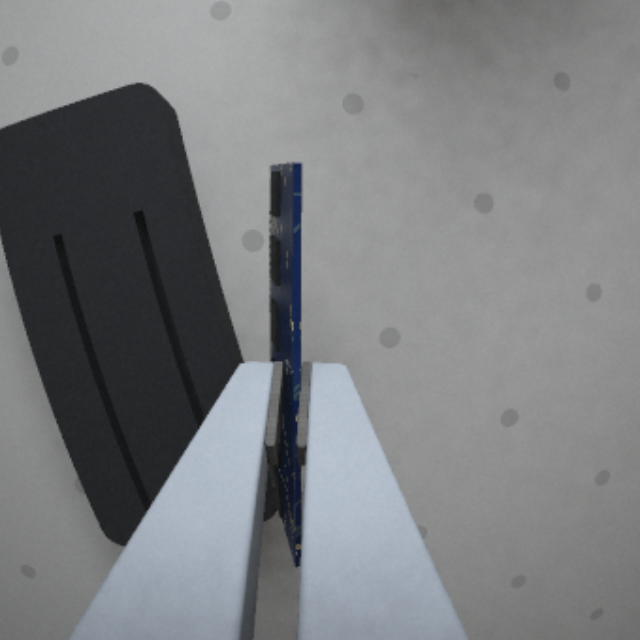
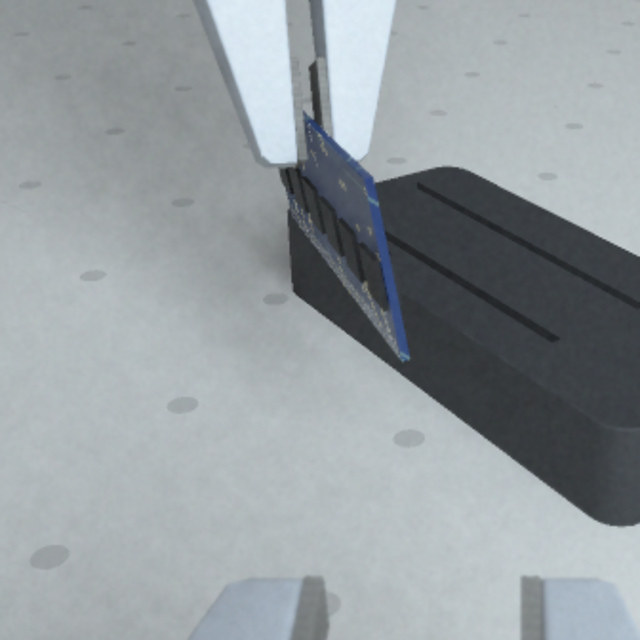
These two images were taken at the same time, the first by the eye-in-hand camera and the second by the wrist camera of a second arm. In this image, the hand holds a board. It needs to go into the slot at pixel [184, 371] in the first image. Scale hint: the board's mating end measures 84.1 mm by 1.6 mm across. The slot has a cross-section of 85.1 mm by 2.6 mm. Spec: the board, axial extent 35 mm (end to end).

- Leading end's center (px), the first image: (273, 339)
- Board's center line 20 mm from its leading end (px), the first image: (284, 366)
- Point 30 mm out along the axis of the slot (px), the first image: (159, 408)
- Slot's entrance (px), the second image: (433, 264)
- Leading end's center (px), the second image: (342, 277)
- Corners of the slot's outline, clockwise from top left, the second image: (332, 205), (341, 203), (558, 336), (548, 340)
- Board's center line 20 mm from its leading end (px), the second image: (322, 188)
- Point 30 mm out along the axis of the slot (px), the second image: (432, 137)
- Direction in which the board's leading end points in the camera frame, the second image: [0.13, 0.89, 0.43]
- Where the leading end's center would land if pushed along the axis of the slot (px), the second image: (343, 300)
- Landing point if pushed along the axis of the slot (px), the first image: (273, 334)

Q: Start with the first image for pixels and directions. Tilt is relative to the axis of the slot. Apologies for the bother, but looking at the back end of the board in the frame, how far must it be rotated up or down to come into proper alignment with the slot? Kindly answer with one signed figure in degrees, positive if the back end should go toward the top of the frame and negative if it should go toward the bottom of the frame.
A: +5°

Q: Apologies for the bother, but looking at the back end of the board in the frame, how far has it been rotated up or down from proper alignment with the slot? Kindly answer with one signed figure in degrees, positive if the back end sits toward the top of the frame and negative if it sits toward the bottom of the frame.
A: -5°

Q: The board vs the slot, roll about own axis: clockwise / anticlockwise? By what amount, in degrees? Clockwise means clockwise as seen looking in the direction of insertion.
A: 15 degrees clockwise

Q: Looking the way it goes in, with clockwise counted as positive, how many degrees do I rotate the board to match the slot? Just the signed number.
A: -15

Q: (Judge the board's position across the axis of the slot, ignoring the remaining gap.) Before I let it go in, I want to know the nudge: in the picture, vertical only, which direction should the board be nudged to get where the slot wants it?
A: Down

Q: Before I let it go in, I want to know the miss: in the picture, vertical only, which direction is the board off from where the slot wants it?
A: Up

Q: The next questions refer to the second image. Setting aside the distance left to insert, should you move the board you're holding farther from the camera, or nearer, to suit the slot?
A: Farther
